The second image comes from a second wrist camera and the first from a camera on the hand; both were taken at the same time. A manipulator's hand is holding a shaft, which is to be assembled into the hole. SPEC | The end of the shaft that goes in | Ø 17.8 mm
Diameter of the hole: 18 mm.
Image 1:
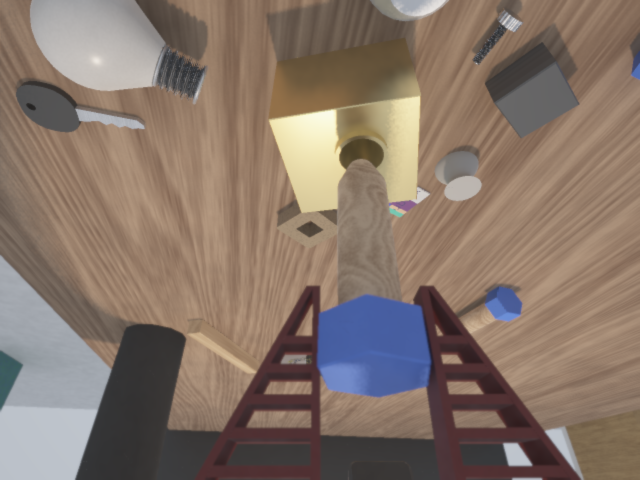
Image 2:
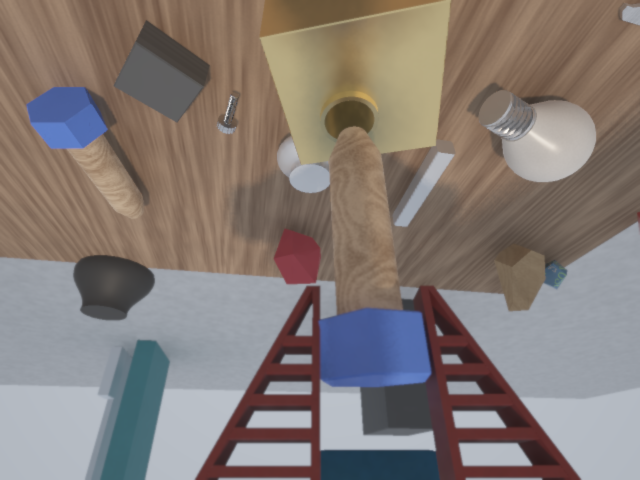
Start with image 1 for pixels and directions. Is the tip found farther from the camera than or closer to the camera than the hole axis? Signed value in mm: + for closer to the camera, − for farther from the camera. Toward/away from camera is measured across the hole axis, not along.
0.4
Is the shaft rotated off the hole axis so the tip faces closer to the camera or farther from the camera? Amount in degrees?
farther, 5 deg
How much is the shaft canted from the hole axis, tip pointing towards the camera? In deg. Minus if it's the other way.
-5
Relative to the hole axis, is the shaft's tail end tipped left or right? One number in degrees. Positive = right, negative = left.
0
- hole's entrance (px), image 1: (361, 157)
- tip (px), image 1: (360, 169)
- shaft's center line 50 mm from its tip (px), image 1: (367, 275)
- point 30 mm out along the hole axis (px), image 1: (366, 214)
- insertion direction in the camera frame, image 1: [0.01, -0.81, 0.59]
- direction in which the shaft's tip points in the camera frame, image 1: [0.03, -0.75, 0.66]
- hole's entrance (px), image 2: (349, 122)
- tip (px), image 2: (352, 137)
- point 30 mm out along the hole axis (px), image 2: (354, 185)
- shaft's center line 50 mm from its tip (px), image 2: (365, 269)
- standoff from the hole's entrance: 7.5 mm
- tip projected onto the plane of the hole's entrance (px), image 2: (351, 122)
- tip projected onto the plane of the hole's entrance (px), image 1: (359, 156)
